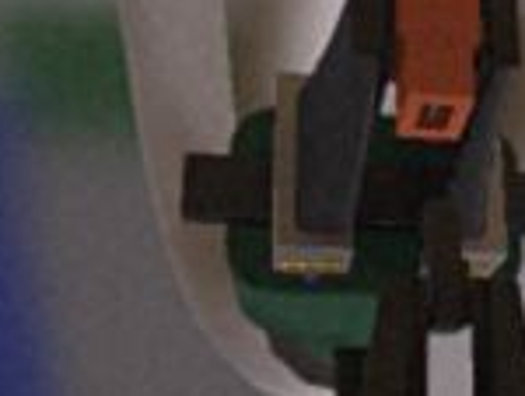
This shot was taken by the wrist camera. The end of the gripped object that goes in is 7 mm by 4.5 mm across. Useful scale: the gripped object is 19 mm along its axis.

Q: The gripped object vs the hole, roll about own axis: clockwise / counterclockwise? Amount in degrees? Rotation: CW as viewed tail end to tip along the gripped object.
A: Hard to tell from this view: somewhere between 8° clockwise and 27° counterclockwise. A closer look or another angle would help.
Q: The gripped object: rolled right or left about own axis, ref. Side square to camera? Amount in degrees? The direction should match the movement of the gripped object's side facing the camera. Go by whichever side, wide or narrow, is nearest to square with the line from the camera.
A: Hard to tell from this view: probably between 4° left and 31° right. A closer look or another angle would help.
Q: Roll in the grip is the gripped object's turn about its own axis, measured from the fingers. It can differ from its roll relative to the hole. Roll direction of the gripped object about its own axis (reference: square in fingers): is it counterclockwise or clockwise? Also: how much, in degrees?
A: Hard to tell from this view: somewhere between 22° clockwise and 14° counterclockwise. A closer look or another angle would help.
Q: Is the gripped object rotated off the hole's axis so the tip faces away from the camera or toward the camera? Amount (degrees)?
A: Toward, 7°
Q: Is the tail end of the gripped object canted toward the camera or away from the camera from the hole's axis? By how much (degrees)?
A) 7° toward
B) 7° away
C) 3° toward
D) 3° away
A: B
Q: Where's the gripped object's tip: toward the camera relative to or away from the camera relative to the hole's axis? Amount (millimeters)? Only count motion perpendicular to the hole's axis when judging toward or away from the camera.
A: Toward, 1 mm
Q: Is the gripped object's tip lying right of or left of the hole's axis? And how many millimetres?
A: 0 mm
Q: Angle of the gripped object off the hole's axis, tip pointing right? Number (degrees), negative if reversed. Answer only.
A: -2
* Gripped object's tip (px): (438, 204)
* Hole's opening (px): (434, 117)
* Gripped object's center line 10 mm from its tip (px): (443, 269)
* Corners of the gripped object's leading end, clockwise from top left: (428, 197), (458, 196), (448, 211), (420, 211)
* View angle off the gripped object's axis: 73°
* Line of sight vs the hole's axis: 60°
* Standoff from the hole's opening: 15 mm
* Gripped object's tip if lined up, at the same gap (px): (437, 207)
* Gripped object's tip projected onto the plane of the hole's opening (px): (435, 113)
